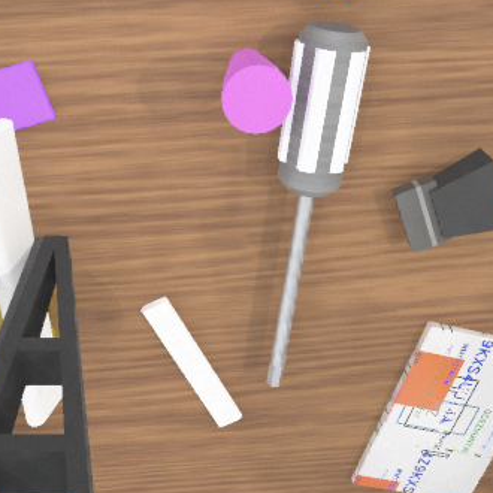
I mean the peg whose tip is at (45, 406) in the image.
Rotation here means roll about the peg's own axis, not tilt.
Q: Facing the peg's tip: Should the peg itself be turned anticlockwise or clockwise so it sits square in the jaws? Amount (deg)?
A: clockwise, 19 degrees
